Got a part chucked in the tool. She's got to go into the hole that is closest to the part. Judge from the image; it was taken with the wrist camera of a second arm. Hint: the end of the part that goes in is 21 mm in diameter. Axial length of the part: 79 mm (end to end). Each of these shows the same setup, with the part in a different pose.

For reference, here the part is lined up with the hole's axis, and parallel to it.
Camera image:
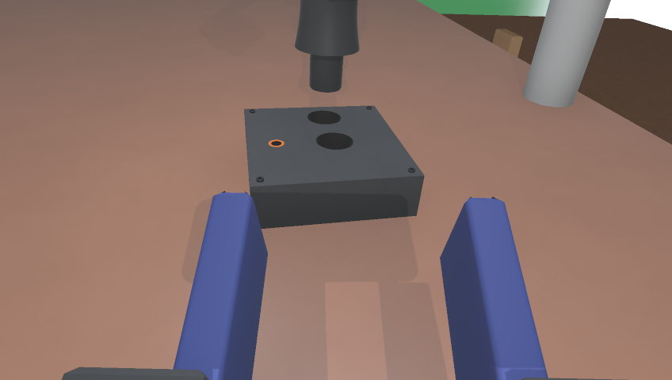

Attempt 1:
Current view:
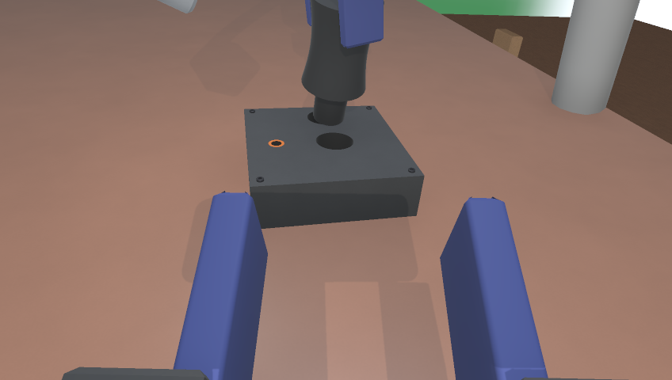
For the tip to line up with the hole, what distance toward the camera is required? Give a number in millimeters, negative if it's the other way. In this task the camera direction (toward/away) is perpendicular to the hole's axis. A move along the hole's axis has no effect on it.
-7

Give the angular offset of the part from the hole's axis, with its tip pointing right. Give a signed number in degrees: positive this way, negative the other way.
-5

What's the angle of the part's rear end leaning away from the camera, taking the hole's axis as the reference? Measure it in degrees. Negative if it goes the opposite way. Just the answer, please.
-12

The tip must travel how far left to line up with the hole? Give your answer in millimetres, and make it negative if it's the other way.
+3
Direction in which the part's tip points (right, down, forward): [-0.14, 0.69, 0.71]
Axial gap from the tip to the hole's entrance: 4 mm

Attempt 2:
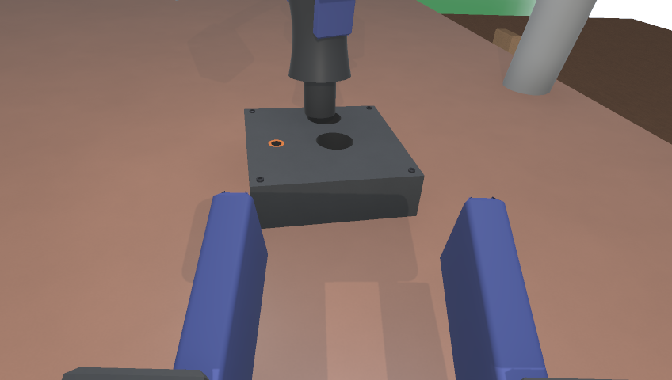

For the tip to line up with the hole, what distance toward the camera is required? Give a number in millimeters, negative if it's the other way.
-1

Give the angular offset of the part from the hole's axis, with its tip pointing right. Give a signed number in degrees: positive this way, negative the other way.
+2

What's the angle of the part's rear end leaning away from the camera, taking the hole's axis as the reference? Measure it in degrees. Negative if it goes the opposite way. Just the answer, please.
+5

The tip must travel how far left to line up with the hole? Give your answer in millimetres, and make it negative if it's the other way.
-3
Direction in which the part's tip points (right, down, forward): [-0.02, 0.88, 0.47]
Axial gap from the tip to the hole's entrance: 3 mm

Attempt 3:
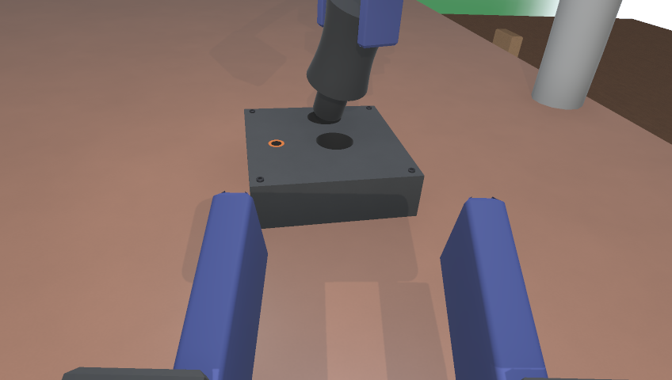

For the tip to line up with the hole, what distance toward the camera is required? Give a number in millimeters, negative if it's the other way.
+2

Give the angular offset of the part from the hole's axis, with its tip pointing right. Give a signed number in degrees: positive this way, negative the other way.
-12

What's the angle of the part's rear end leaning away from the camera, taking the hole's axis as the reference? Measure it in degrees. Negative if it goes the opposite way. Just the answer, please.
-16

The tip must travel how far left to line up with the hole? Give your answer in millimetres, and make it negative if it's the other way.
+2
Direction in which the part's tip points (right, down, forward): [-0.26, 0.63, 0.73]
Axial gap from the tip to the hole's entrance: 4 mm

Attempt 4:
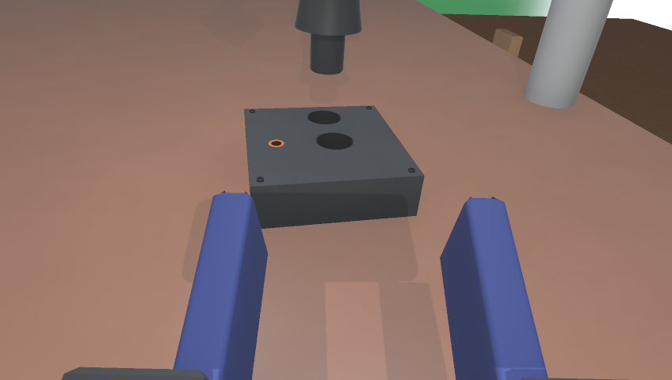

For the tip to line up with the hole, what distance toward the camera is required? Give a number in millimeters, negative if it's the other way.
-3

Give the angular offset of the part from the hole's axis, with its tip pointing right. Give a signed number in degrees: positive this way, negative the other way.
0

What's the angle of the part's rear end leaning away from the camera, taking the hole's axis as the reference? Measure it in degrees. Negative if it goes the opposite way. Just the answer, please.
0

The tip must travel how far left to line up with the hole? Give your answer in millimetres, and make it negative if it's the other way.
0
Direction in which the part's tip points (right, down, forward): [-0.06, 0.83, 0.55]
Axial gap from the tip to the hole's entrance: 34 mm

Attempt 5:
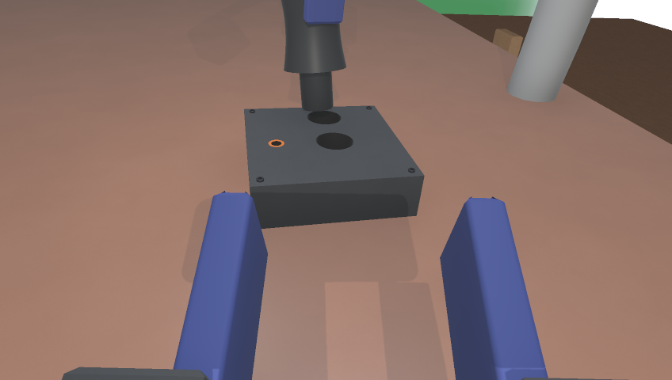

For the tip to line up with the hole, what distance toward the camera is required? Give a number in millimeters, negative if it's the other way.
-2

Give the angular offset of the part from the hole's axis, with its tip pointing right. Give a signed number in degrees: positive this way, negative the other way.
+6

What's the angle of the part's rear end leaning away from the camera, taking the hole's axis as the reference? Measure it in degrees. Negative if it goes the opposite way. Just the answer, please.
+9

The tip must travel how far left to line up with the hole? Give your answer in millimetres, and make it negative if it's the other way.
-5
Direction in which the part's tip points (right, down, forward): [0.04, 0.91, 0.41]
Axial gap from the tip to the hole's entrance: 7 mm

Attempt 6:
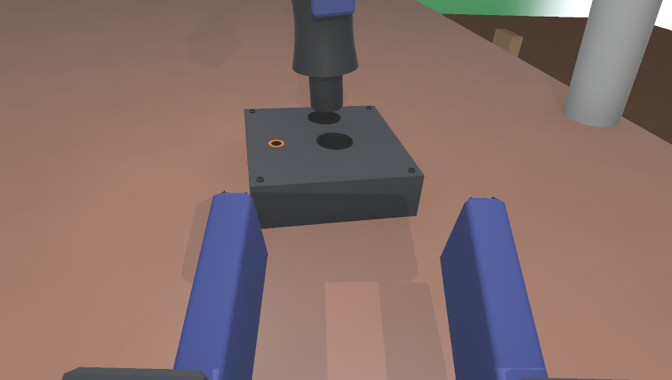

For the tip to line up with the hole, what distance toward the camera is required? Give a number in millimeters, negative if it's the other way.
-12

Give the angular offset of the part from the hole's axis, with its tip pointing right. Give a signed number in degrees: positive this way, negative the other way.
+5

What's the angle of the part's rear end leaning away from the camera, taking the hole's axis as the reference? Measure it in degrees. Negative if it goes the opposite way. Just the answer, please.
0

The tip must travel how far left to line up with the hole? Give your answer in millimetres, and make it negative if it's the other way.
+1
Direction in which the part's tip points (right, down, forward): [0.02, 0.83, 0.55]
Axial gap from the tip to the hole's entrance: 13 mm

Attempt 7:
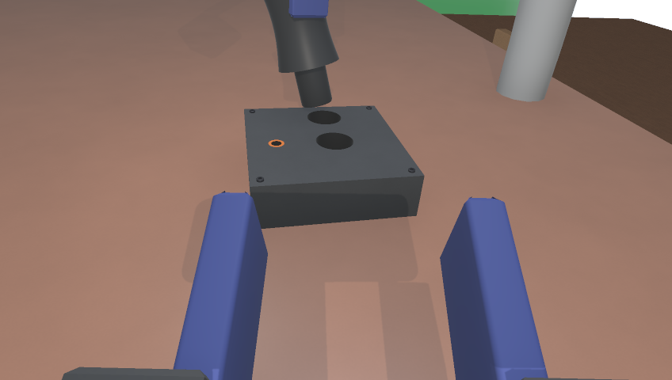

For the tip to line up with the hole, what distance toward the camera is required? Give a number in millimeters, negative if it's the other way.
+4

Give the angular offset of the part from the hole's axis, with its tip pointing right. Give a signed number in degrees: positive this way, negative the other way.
+14

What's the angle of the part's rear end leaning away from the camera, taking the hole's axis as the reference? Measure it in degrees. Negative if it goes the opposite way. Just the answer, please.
+8

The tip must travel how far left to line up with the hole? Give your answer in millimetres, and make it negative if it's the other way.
-5
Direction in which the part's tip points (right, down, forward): [0.19, 0.88, 0.43]
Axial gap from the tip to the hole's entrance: 8 mm
